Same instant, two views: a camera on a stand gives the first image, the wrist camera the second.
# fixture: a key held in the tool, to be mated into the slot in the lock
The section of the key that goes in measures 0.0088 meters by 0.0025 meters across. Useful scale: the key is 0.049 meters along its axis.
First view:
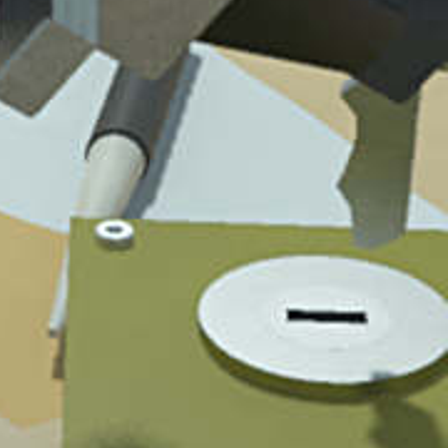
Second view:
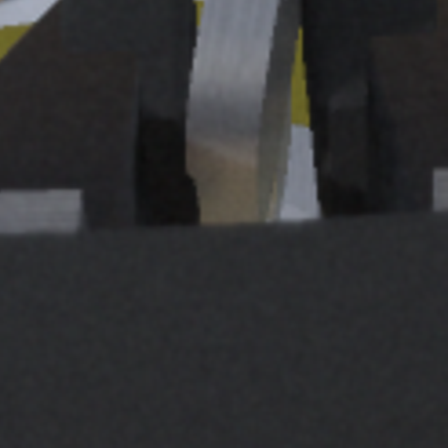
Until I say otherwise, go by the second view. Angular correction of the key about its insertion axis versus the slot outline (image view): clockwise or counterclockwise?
counterclockwise

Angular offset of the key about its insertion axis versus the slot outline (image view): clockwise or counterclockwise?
clockwise

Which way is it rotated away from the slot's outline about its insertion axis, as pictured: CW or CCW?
CW

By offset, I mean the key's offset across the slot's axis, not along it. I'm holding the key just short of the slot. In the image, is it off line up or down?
up

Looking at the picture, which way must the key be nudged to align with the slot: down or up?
Down

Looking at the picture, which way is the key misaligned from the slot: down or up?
Up

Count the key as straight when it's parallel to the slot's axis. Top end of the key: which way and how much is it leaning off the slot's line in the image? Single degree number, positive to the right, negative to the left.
11°

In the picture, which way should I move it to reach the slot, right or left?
left
